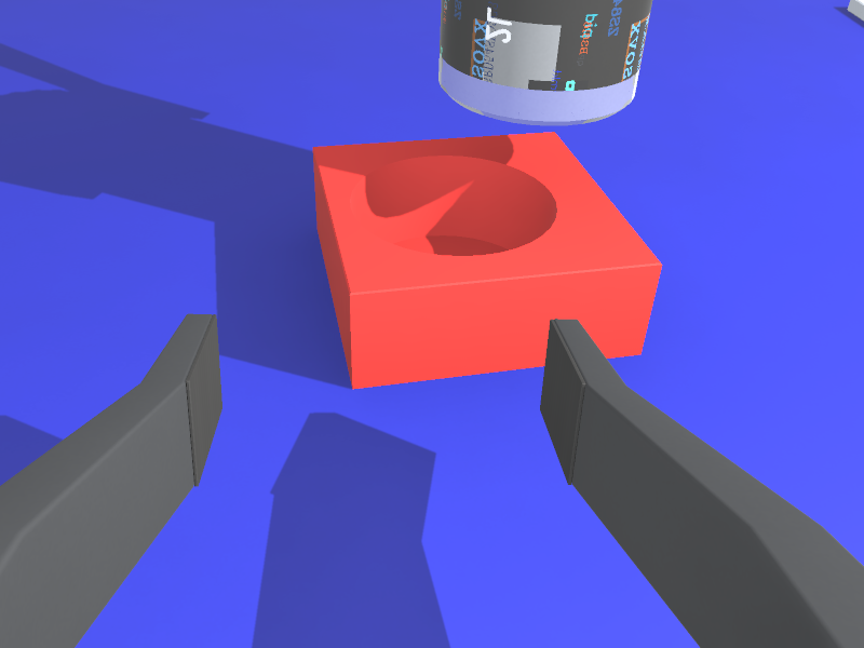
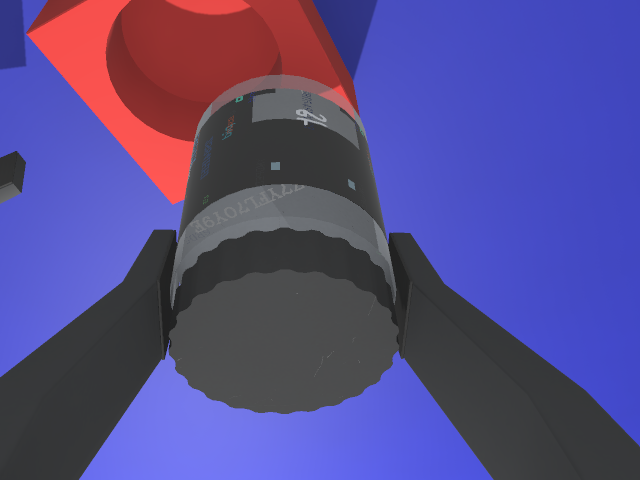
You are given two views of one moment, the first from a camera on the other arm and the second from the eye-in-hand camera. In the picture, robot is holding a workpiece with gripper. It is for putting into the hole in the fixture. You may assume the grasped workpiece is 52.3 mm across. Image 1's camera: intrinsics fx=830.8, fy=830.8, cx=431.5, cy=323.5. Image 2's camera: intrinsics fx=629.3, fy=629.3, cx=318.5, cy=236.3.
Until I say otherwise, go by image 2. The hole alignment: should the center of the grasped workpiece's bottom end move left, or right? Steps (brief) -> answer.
Leading end at (281, 149), hole at (195, 69)
Gap along the axis ≈ 22.7 mm
Pushed straight in, it lands at (280, 110)
Its miss has a component of 88.1 px right
Scale that way ≈ 3.13 px/mm
Offset = 88.1 / 3.13 = 28.1 mm
Final answer: left

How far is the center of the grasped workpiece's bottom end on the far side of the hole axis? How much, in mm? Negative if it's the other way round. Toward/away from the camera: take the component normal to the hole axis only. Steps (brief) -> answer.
Image 2: leading end at (281, 149), hole at (195, 69)
Image 1: leading end at (535, 89), hole at (453, 200)
Let g be the gap along the axis, d the offset away from image 2's camera, and s the offset to the right in image 2
s ≈ 28.2 mm
In image 2 it looks 17.1 mm out along the axis: 0.47 g + 0.87 d - 0.13 s = 17.1
In image 1 it looks 30.8 mm out along the axis: 0.88 g - 0.16 d + 0.45 s = 30.8
Solving: g = 22.7 mm, d = 11.6 mm
Final answer: 11.6
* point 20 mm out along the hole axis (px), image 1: (457, 129)
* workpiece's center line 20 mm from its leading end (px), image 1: (543, 12)
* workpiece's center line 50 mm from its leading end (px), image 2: (283, 264)
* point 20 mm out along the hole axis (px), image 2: (189, 102)
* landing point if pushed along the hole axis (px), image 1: (526, 166)
